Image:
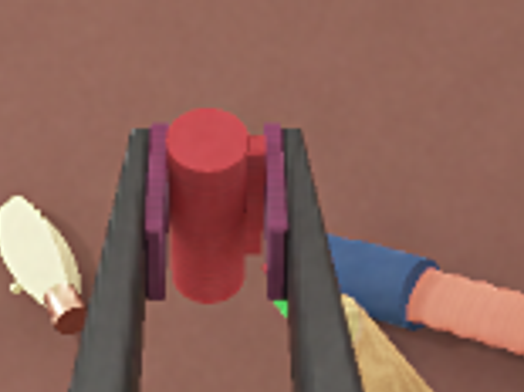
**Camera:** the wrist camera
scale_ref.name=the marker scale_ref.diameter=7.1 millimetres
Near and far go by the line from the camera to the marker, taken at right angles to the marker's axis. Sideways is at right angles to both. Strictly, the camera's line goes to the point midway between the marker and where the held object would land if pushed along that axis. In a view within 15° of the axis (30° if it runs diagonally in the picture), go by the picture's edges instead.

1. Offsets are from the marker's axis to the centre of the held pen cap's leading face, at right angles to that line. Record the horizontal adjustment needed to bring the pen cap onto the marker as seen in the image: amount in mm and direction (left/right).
7.4 mm right
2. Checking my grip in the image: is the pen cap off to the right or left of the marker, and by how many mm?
Left, 7.4 mm
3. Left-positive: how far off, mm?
7.4 mm
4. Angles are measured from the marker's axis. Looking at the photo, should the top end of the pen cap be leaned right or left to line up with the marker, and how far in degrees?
Left, 23°
